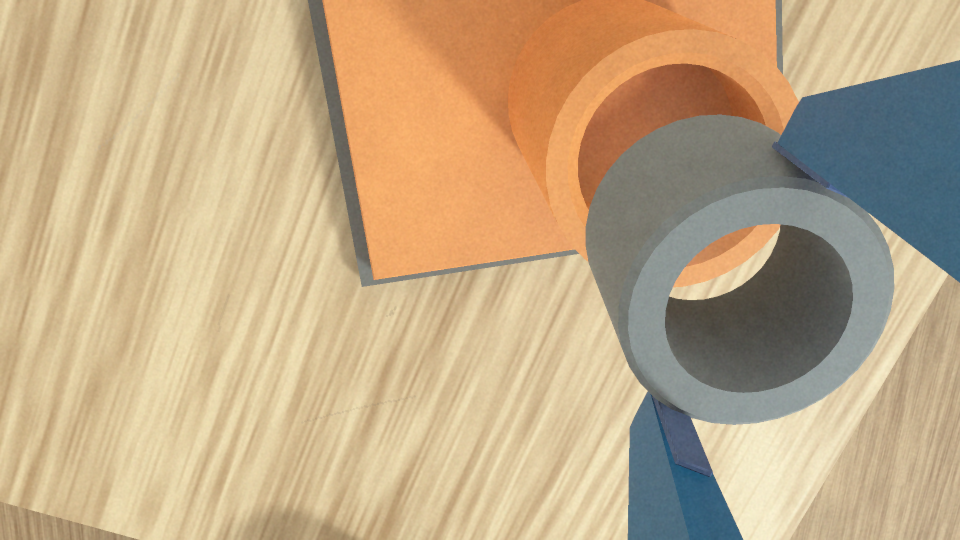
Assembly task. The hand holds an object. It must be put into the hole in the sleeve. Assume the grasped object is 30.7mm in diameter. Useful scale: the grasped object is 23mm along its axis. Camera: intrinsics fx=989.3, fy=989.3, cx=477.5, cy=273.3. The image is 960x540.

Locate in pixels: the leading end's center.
x=702, y=229
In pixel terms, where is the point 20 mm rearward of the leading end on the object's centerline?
x=749, y=298
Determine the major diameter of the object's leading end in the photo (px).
241 px
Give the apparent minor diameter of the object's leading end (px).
208 px
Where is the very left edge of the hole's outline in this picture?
x=580, y=166
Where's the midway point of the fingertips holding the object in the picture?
x=723, y=274
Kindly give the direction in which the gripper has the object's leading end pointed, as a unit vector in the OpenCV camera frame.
[-0.06, -0.43, 0.90]
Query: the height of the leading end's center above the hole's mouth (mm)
32.2 mm
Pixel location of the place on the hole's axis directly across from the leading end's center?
x=743, y=227
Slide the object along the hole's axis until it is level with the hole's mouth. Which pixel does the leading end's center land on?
x=643, y=165
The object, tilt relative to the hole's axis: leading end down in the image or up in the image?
Up
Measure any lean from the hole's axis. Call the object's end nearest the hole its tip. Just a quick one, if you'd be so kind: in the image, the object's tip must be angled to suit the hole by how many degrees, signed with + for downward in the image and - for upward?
+4°
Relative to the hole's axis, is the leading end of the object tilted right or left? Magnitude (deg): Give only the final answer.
Right, 1 degree
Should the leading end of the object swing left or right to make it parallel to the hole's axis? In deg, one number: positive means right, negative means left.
-1
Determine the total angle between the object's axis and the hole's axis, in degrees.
5 degrees
